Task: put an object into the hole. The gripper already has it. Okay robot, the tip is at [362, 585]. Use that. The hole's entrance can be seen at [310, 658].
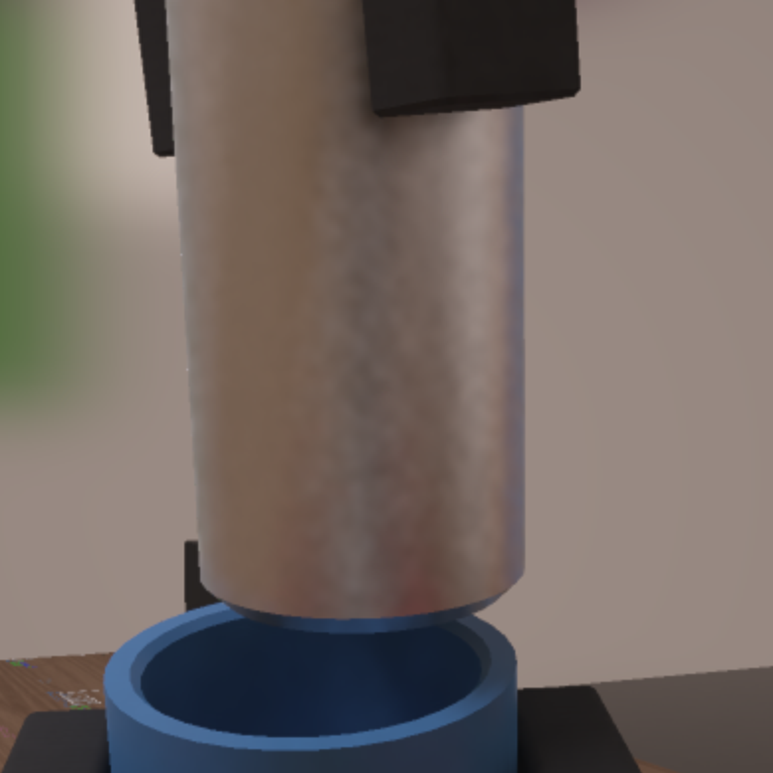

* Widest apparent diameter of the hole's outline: 342 px
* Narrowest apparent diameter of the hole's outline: 130 px
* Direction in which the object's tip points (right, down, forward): [0.03, 0.98, 0.22]
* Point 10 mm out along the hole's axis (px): [306, 558]
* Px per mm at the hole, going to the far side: 4.0
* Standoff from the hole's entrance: 5.9 mm
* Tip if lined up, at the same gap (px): [308, 600]
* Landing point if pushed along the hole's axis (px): [364, 642]

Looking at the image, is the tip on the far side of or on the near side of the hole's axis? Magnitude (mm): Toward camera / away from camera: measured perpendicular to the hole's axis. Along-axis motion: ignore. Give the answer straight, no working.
Far side, 3.5 mm

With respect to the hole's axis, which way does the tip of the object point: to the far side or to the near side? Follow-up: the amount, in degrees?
Near side, 2 degrees

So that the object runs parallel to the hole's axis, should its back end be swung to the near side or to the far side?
Near side
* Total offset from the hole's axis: 6.3 mm
